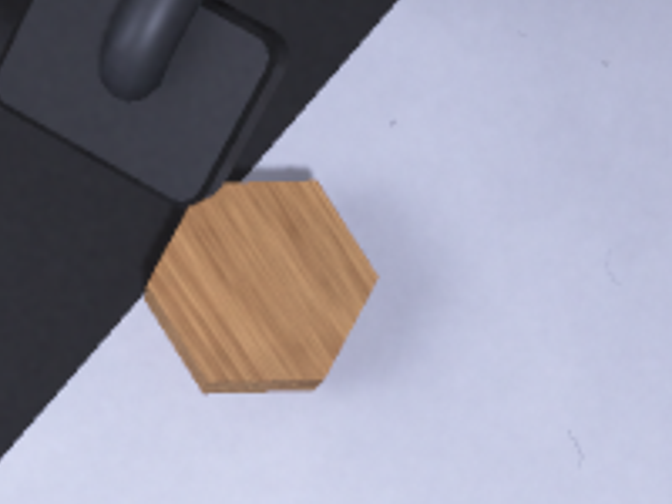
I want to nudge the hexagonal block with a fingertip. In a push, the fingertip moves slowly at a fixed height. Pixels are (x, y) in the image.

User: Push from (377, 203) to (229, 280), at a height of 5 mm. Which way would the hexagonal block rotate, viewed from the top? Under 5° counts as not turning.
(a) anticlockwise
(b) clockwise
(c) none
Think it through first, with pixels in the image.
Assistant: In the image, it goes mostly left.
The center of mass is at (259, 289). Projected to the push's height, it's at (256, 293).
The push's line passes above the center of mass.
Pushing left, above the center of mass, turns it counterclockwise.
Answer: a
